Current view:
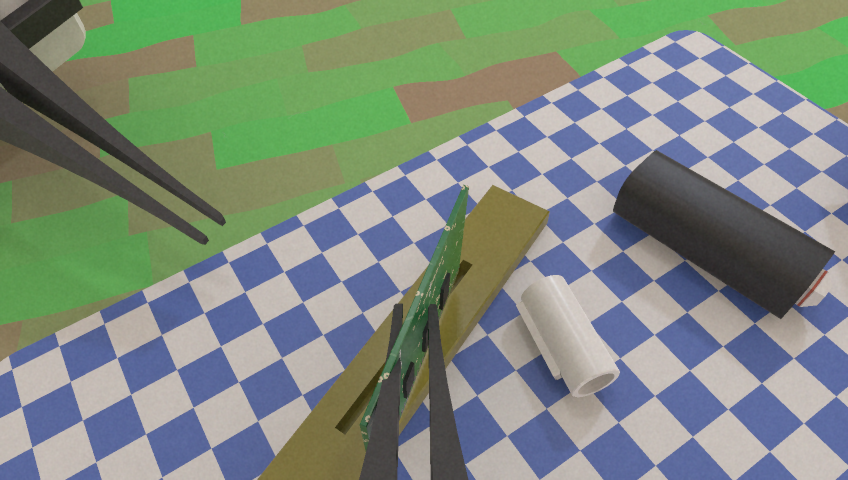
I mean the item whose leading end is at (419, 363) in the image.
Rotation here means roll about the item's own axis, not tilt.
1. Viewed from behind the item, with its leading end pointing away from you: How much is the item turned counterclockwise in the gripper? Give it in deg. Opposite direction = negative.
-20

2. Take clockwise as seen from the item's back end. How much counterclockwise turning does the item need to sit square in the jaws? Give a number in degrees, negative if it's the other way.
20

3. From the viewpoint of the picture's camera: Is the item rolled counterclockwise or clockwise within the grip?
clockwise

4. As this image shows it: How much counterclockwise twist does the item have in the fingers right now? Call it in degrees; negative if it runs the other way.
-20
